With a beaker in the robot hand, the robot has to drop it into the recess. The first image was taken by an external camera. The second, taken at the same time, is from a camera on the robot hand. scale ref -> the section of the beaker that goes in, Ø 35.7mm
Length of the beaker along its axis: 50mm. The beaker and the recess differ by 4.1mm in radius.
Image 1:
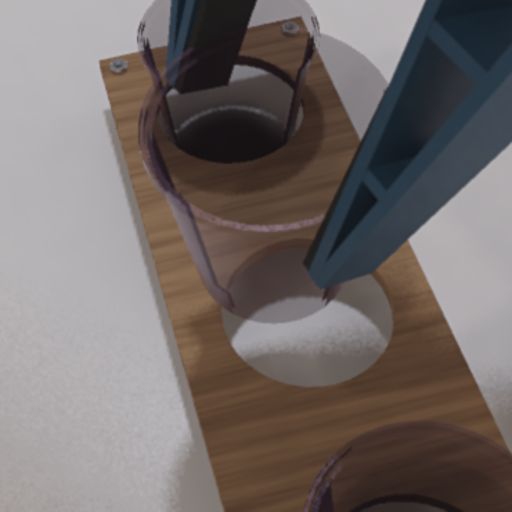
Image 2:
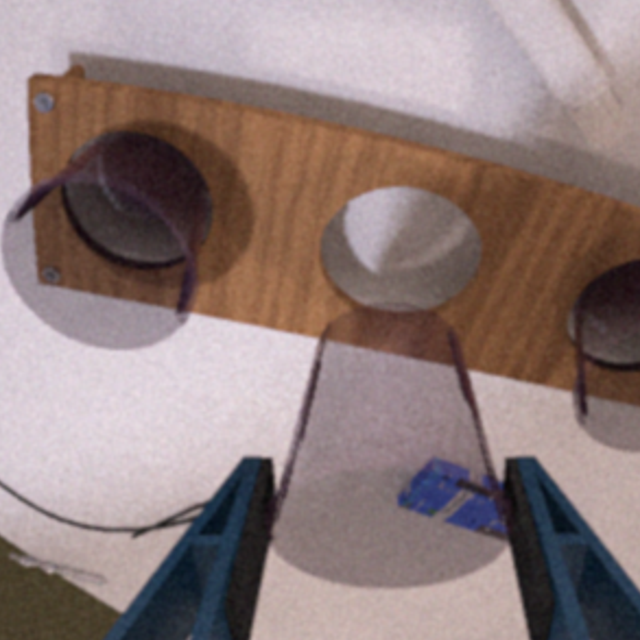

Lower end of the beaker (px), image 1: (273, 254)
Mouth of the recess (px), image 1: (307, 308)
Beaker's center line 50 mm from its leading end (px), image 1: (267, 121)
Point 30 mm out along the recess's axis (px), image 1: (312, 240)
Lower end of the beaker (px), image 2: (389, 356)
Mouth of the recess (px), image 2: (400, 258)
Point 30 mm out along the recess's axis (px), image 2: (397, 331)
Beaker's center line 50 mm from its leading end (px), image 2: (389, 536)
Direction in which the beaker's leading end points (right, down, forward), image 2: [-0.01, -0.75, 0.66]
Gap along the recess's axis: 28.5 mm
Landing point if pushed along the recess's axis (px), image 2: (392, 286)
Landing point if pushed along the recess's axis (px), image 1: (271, 318)
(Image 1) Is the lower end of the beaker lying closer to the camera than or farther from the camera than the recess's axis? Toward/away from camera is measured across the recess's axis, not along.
Closer
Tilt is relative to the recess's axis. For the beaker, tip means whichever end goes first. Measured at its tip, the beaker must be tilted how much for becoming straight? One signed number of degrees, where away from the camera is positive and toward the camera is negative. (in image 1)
-4°
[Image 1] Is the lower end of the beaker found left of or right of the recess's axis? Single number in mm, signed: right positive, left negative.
-8.9
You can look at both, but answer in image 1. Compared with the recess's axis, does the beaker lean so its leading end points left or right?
Right
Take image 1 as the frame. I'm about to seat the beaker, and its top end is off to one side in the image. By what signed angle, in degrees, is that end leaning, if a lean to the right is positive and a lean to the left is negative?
-2°
